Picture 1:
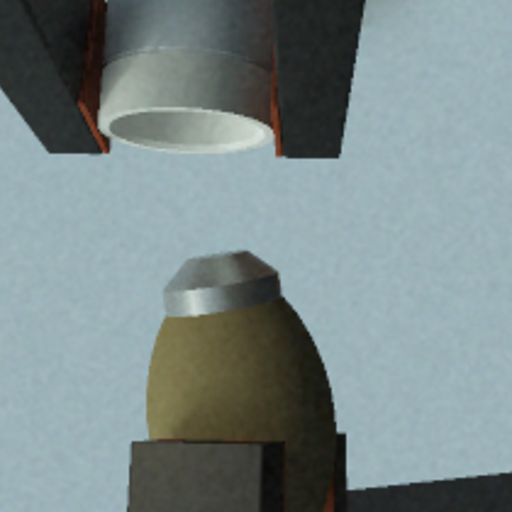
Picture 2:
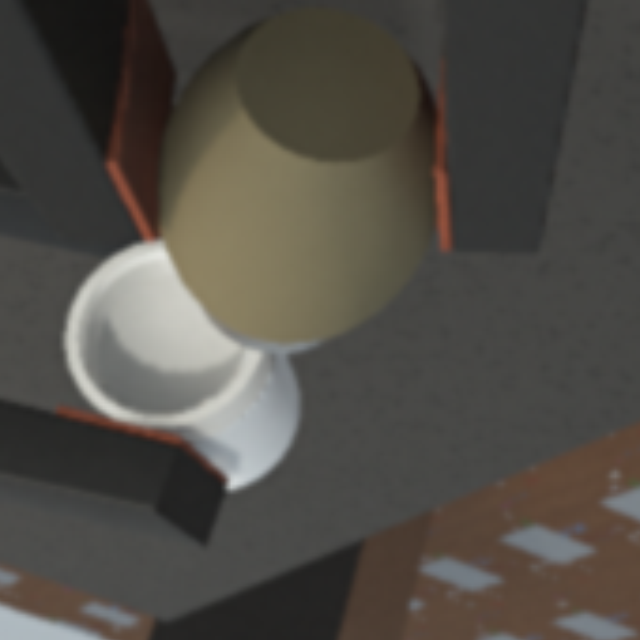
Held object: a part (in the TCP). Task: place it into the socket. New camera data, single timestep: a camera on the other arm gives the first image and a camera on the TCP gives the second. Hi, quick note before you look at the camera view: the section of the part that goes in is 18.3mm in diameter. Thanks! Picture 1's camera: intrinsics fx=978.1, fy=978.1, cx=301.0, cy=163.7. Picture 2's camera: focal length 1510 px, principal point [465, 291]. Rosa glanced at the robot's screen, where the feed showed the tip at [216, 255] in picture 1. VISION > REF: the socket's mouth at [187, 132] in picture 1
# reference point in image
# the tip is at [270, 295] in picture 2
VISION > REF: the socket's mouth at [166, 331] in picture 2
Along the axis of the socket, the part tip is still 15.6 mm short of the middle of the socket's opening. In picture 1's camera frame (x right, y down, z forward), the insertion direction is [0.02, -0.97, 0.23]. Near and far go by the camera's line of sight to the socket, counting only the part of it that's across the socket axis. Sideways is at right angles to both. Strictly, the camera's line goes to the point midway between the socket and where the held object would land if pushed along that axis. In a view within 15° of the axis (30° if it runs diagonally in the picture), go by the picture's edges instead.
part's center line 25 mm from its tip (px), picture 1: [241, 414]
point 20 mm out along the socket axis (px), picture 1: [179, 270]
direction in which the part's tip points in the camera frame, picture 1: [-0.16, -0.99, 0.02]
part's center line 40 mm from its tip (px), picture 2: [321, 108]
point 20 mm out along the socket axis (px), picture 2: [130, 274]
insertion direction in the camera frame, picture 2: [0.02, 0.35, 0.94]
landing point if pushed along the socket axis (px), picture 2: [288, 338]
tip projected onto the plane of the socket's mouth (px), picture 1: [220, 158]

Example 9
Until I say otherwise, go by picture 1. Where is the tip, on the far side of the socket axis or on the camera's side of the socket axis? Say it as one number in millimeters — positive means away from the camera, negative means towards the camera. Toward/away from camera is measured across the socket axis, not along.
14.6

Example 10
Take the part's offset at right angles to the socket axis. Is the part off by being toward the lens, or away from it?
Away from the lens, 14.6 mm.

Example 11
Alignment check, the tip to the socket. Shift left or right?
left

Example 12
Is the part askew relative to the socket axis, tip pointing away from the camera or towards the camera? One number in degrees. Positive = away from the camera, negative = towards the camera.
-11

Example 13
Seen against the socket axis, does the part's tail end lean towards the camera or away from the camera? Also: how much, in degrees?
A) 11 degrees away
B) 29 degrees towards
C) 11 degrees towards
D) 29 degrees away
A
